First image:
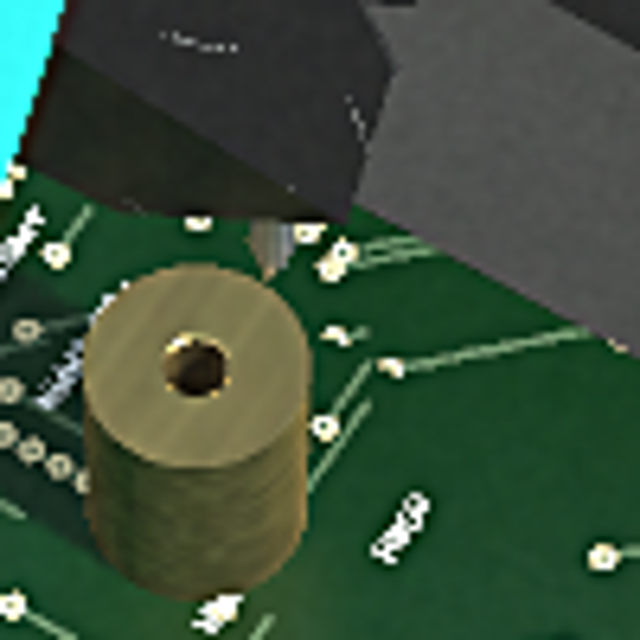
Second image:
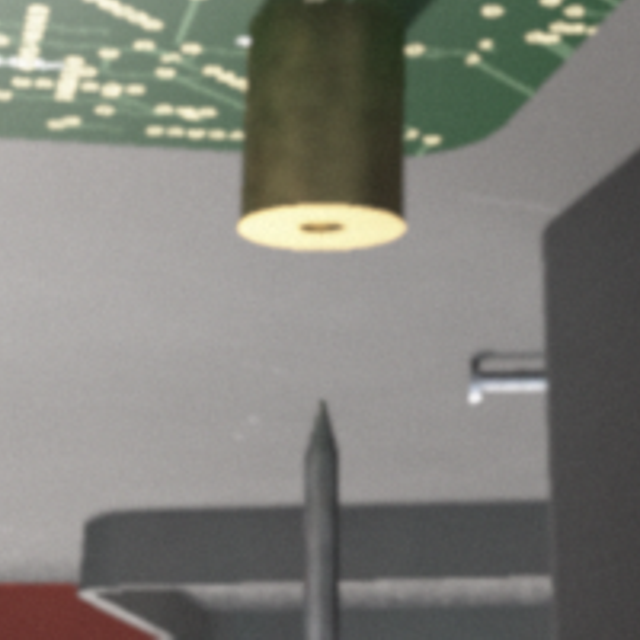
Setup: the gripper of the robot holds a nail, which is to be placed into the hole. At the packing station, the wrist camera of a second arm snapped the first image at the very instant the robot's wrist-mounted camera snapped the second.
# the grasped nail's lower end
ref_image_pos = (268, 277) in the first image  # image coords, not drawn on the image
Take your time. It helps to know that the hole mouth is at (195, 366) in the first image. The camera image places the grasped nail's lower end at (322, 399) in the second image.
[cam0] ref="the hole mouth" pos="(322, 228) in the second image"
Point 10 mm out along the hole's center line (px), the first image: (194, 243)
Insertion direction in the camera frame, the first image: [0.02, 0.36, 0.93]
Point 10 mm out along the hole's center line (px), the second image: (317, 412)
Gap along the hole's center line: 9 mm
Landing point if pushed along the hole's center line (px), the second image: (326, 241)
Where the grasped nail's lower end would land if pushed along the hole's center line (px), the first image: (267, 384)
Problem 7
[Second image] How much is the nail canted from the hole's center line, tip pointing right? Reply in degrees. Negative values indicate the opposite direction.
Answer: -1
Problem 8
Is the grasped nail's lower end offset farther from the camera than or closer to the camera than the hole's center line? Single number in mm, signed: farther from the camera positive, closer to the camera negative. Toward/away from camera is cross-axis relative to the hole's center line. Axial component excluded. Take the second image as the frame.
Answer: +3
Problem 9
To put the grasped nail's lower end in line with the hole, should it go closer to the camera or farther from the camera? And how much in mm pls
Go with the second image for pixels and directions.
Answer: 3 mm closer
